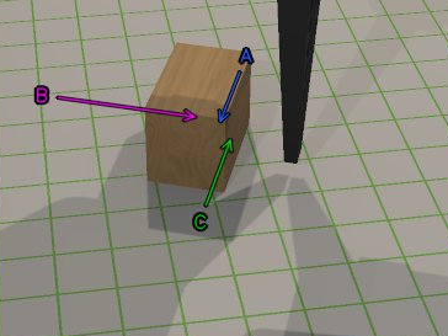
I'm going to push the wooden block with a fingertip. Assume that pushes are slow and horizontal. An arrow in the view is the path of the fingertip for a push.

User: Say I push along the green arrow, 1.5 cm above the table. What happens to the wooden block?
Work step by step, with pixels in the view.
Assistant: The push goes from (205, 205) to (230, 140).
In the view, it goes mostly up.
The center of mass is at (199, 115).
The push's line passes right of the center of mass.
Pushing up, right of the center of mass, turns it counterclockwise.
Answer: It slides, and turns counterclockwise by about 20° (seen from above).
